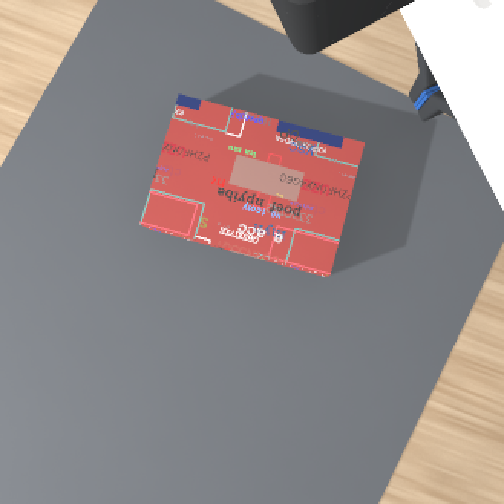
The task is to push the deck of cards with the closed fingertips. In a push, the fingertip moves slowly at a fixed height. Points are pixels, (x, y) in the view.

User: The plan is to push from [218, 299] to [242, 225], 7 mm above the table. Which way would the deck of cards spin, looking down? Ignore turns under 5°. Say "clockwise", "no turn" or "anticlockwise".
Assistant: no turn

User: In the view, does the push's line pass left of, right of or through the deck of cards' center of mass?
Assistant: Through it

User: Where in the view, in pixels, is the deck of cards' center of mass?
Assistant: [254, 187]

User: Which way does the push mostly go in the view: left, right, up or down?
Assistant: up
